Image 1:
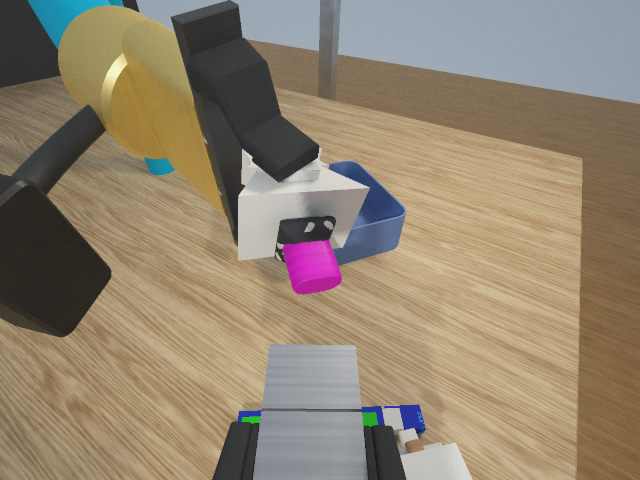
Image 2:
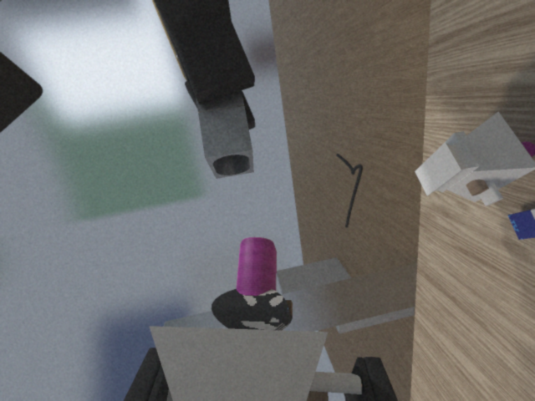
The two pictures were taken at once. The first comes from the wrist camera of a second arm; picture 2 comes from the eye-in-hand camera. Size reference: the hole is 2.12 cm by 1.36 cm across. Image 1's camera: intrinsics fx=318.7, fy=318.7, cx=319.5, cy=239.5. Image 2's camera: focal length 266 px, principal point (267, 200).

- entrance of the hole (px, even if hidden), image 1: (312, 358)
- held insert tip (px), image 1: (318, 285)
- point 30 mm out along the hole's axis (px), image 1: (313, 280)
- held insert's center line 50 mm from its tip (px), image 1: (288, 190)
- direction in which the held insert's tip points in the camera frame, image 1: [0.28, 0.80, -0.53]
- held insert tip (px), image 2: (259, 246)
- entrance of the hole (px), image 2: (232, 165)
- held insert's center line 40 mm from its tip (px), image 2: (252, 377)
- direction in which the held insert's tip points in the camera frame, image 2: [0.04, -0.88, 0.48]
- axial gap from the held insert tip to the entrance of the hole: 31.5 mm
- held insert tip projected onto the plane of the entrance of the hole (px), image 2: (244, 165)
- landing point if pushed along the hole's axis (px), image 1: (318, 366)

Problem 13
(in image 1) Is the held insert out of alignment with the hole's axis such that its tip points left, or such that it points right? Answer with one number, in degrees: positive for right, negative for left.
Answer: 16.1

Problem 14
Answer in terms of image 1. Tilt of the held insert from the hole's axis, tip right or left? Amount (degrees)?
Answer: right, 16.1°

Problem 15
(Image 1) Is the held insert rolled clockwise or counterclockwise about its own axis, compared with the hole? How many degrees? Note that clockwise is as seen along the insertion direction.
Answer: counterclockwise, 8.5°

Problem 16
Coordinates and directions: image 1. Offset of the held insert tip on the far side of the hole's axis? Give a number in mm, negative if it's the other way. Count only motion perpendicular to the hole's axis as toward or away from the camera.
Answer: 4.6

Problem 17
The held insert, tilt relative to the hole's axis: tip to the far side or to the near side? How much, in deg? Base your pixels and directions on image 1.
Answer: far side, 13.8°

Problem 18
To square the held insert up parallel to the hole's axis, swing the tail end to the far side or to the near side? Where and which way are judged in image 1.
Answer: far side

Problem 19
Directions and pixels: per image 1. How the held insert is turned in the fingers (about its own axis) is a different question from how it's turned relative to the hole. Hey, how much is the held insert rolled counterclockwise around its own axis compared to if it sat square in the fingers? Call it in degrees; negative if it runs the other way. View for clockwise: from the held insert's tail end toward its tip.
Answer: 8.5
